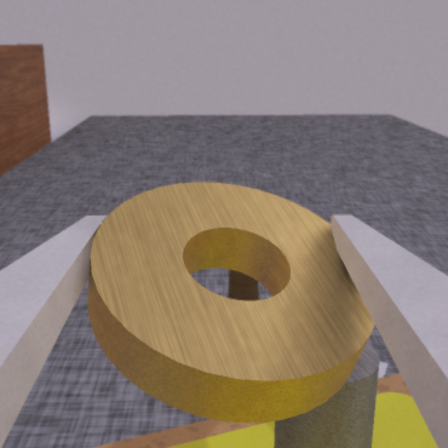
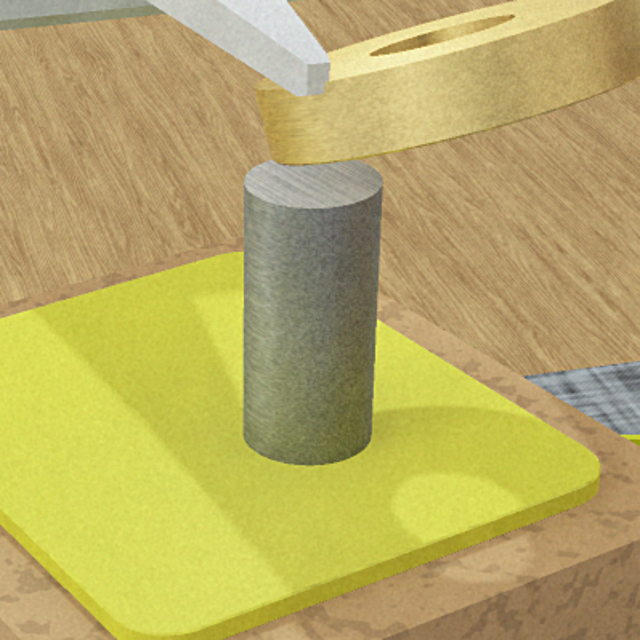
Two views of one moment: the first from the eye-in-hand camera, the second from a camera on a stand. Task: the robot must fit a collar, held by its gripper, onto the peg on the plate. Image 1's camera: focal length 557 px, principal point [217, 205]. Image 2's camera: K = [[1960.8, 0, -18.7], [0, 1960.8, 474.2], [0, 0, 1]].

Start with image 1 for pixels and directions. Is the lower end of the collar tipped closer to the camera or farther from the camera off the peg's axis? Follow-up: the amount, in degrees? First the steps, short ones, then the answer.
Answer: If it were straight, the collar would be seen about 64° from end-on
It's seen about 47° from end-on
Its back end leans 64 - 47 = 17° closer to the camera, so its lower end points farther from the camera
So: Farther, 17°
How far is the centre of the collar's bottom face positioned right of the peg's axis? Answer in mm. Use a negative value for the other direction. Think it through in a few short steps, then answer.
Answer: Lower end at [226, 302], peg at [327, 353]
Gap along the axis ≈ 9.2 mm
Pushed straight on, it lands at [226, 345]
Its miss has a component of 101.4 px left
Scale that way ≈ 5.2 px/mm
Offset = 101.4 / 5.2 = 19.5 mm
So: -19.5
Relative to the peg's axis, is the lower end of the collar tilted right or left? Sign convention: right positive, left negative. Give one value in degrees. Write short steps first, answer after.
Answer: Lower end at [226, 302]
10 mm back along its center line: [236, 263]
If it were straight, that would be at [226, 254]
The difference has a component of 11.6 px right
At about 5.42 px/mm, that's 11.6 / 5.42 = 2.1 mm
Its back end leans asin(2.1 / 10) = 12° that way, so its lower end points left
So: -12
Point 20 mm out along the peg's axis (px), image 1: [333, 255]
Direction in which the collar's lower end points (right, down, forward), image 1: [-0.18, 0.81, 0.56]
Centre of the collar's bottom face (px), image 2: [458, 111]
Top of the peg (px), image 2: [313, 180]
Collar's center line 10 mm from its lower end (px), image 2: [442, 39]
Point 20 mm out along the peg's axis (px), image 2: [316, 42]
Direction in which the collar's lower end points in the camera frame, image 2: [0.27, 0.93, 0.24]
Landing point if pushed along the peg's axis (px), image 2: [454, 173]
